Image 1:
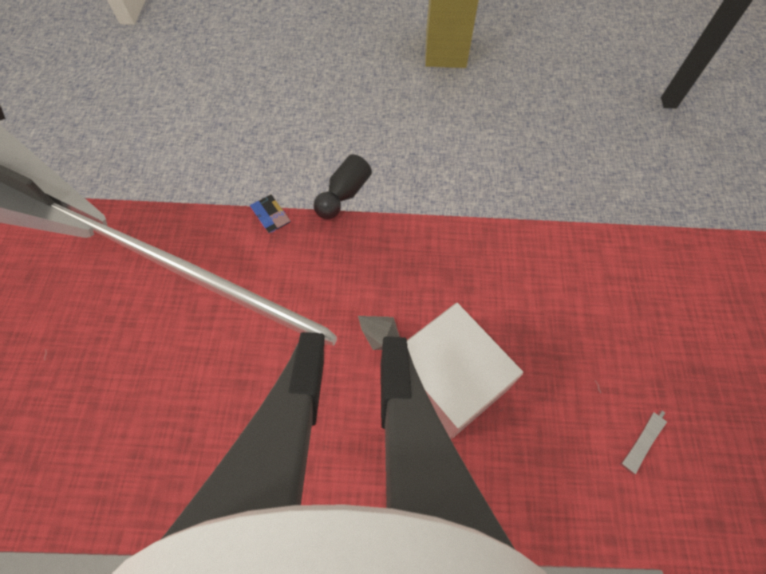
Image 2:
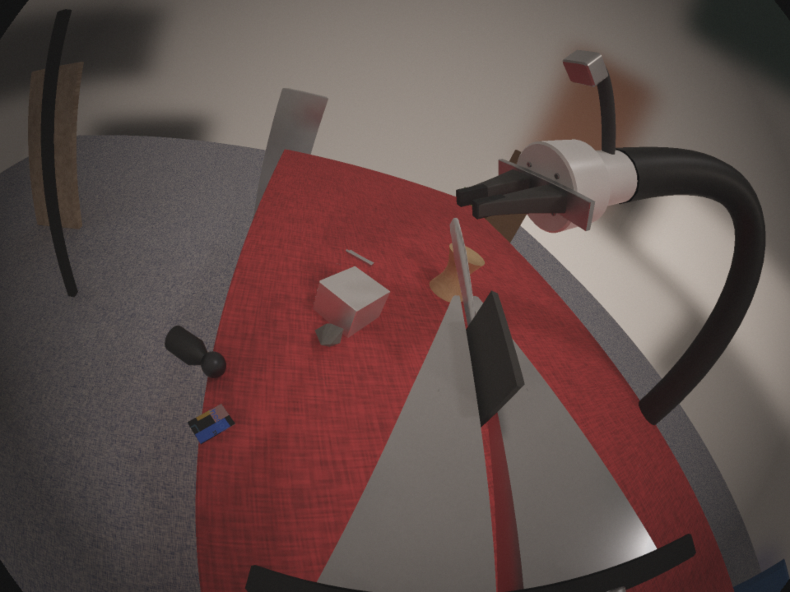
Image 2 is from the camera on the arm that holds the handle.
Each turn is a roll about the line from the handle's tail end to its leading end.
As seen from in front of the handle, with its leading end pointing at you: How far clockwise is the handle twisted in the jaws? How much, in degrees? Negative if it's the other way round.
-23
